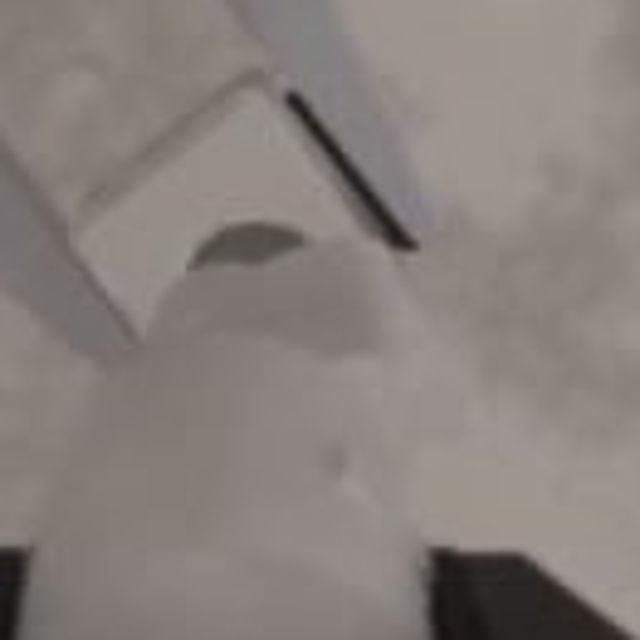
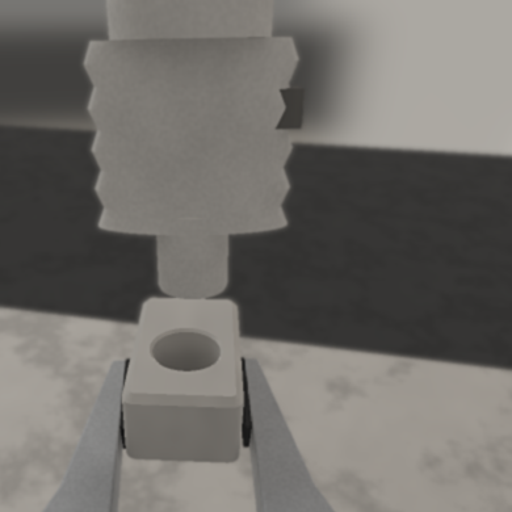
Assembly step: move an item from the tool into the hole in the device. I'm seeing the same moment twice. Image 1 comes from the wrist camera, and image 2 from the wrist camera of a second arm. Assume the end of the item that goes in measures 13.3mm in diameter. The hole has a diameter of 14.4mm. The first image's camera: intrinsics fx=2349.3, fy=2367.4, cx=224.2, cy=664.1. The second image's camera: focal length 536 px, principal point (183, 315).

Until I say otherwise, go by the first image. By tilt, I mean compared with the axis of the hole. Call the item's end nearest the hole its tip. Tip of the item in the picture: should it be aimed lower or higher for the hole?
lower
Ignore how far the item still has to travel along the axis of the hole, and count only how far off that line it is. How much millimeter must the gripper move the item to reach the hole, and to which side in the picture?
2 mm to the right
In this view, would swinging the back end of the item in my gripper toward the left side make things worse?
No
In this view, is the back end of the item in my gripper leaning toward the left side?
No
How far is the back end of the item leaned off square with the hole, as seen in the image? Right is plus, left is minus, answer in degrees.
4.0°
